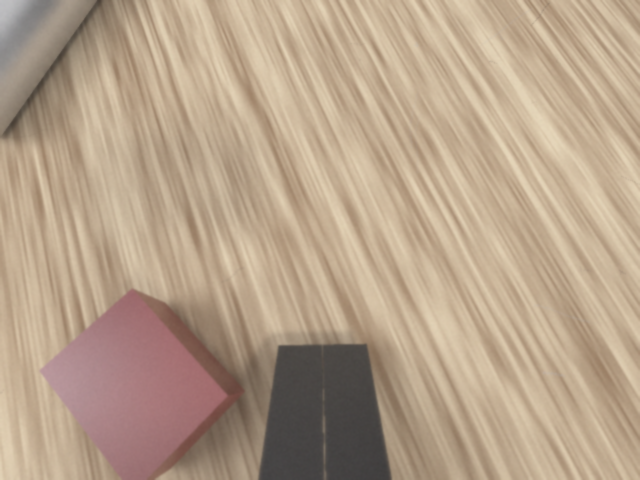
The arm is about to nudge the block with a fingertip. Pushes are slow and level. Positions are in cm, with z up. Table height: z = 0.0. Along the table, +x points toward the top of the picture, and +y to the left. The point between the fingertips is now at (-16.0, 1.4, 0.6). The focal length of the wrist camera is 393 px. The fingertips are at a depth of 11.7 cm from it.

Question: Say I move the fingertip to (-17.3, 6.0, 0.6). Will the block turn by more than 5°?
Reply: Yes.

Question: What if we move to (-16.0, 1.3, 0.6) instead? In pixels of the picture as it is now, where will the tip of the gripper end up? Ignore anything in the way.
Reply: (325, 356)
